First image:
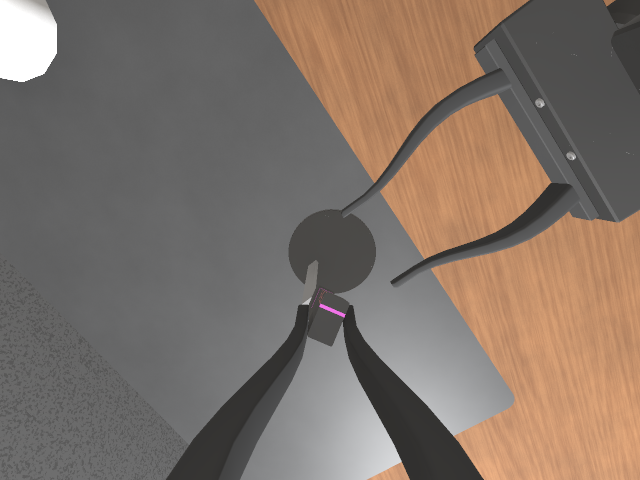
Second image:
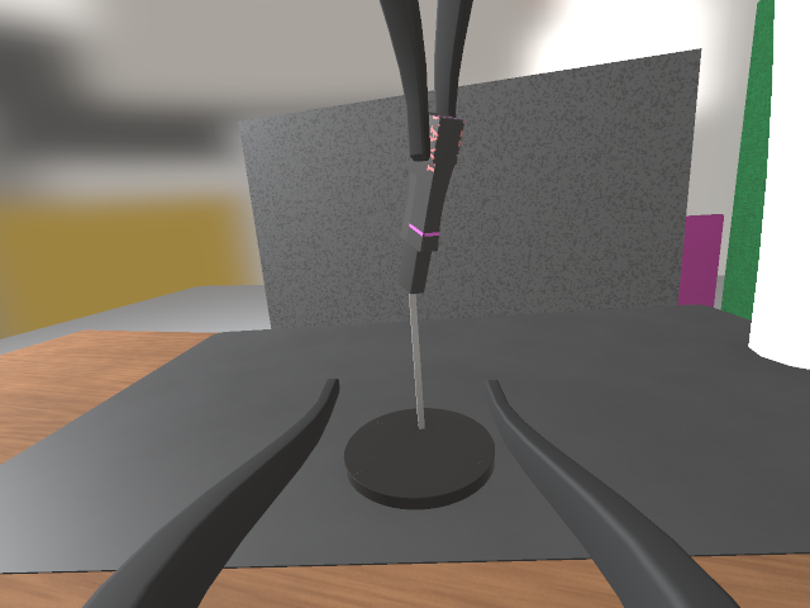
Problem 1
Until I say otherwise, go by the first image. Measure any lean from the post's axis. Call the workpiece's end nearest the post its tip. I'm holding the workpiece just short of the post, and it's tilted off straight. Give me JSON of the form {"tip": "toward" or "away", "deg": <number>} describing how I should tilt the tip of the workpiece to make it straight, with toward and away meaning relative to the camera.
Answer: {"tip": "toward", "deg": 20}
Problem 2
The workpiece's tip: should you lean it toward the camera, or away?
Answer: toward
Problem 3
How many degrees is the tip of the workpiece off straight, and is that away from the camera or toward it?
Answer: 20°, away from the camera
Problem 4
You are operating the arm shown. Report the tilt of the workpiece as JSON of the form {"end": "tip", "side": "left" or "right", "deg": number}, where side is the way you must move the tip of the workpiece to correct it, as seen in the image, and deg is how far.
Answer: {"end": "tip", "side": "right", "deg": 4}
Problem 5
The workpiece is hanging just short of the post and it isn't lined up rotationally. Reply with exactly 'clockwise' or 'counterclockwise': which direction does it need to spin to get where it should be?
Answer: clockwise
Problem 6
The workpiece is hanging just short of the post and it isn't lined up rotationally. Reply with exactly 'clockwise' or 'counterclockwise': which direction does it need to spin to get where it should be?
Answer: clockwise
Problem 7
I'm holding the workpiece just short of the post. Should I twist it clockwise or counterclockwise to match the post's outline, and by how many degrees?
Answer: Clockwise, 26 degrees.
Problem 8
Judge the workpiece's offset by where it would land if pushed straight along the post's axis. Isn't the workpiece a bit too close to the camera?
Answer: Yes
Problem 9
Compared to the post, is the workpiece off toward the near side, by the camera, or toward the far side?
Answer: Toward the near side, 4.3 mm.
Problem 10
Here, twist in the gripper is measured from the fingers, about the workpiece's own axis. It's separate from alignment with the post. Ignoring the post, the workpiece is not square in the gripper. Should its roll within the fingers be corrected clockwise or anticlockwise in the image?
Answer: Anticlockwise
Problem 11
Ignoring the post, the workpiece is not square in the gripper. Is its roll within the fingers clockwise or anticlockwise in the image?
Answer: Clockwise
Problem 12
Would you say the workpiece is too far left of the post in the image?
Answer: No
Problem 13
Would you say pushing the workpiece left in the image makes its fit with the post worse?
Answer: No
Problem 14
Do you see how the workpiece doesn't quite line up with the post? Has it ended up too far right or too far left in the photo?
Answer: It's ended up too far right.
